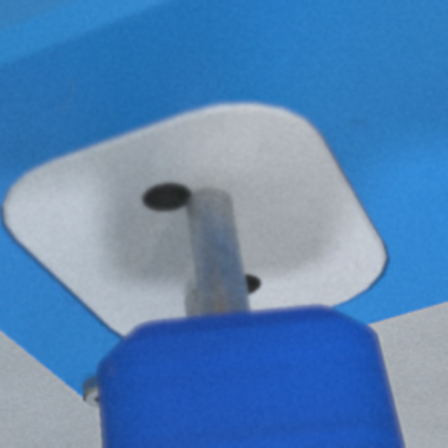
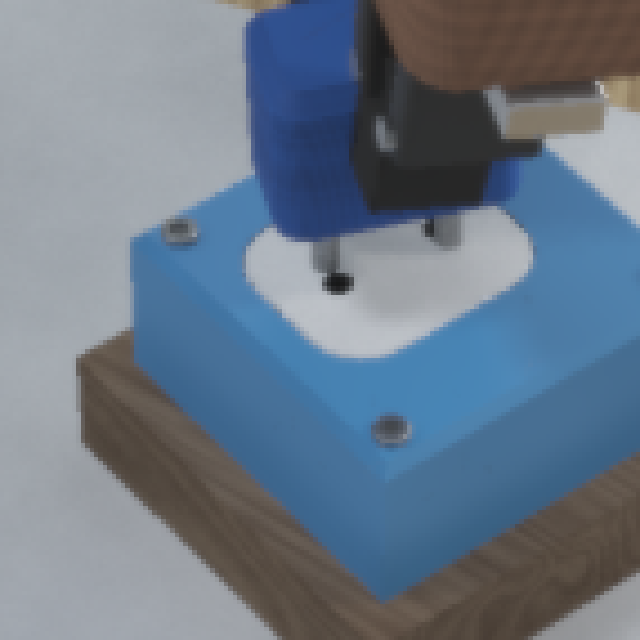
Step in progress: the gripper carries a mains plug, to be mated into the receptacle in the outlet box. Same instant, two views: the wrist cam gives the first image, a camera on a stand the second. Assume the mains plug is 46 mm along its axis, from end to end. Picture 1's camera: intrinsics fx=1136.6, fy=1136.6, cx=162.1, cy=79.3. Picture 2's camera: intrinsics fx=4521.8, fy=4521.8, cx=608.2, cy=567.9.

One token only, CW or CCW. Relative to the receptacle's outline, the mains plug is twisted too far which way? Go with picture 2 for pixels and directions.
CW
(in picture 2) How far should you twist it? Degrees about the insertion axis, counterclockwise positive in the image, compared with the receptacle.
+23.8
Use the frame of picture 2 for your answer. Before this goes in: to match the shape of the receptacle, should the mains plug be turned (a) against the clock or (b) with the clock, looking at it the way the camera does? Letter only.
a
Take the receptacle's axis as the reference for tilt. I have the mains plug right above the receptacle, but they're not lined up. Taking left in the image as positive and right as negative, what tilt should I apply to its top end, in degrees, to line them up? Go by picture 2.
-1.7°
